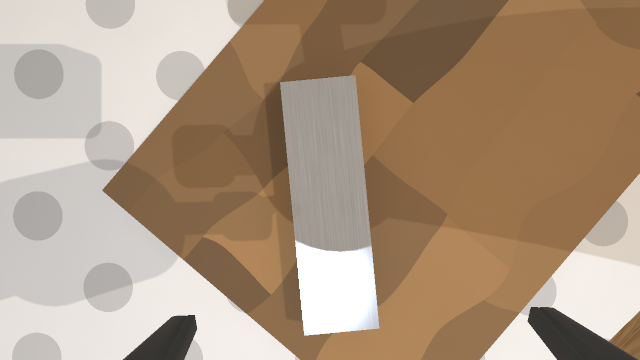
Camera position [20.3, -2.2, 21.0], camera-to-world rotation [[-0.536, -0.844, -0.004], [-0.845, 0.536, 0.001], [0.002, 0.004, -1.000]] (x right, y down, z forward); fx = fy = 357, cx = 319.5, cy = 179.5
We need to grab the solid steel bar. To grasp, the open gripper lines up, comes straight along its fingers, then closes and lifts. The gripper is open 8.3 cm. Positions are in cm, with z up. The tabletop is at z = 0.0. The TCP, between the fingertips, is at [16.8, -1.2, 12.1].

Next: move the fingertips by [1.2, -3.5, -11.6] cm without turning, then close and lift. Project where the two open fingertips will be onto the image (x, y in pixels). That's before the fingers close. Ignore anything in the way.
[305, 190] and [449, 187]

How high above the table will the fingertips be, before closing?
0.5 cm

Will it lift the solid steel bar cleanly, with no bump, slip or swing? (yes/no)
no
